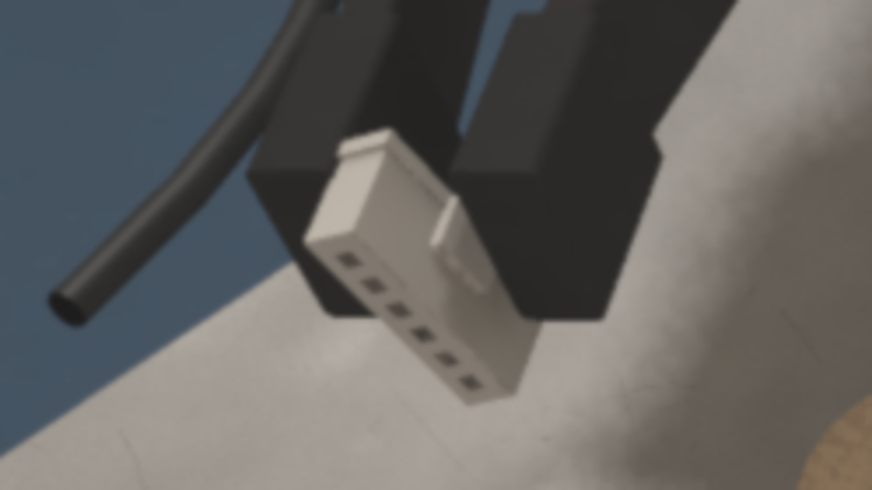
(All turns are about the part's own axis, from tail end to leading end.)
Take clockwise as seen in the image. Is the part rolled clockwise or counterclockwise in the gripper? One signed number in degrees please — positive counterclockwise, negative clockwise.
18
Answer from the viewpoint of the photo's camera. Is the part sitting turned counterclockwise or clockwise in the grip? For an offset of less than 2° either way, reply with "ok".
Counterclockwise
